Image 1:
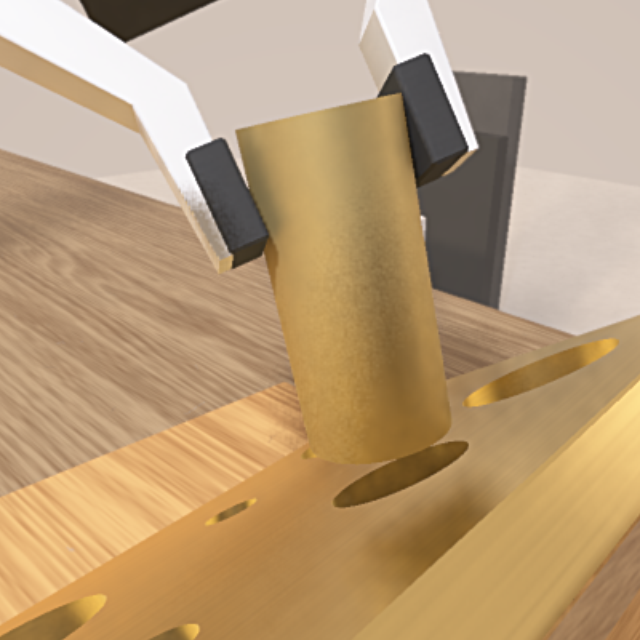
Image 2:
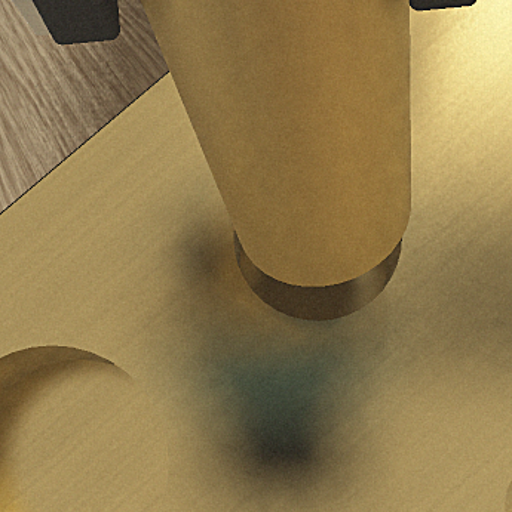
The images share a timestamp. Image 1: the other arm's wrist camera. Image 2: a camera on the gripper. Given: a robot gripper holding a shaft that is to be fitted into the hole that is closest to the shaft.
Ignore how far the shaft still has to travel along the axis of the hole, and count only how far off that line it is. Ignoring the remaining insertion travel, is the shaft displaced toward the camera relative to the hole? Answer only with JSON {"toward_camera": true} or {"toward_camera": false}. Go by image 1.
{"toward_camera": true}

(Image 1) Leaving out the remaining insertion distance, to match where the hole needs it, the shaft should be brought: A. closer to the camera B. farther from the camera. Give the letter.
B

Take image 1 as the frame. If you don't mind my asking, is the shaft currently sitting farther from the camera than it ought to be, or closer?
closer

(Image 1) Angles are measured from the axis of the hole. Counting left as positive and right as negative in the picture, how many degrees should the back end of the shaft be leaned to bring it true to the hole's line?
12°

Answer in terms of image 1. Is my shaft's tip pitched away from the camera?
Yes.

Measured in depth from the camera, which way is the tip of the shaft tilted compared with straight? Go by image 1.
Away from the camera

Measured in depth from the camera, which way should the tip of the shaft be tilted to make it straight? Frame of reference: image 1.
Toward the camera
